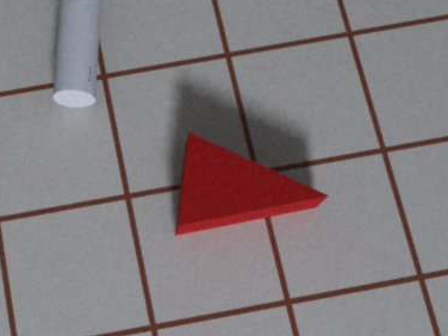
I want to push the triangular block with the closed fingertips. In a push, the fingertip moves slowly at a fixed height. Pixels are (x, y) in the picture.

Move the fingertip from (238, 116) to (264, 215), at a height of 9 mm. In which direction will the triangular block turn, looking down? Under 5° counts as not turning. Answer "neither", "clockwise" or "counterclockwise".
clockwise
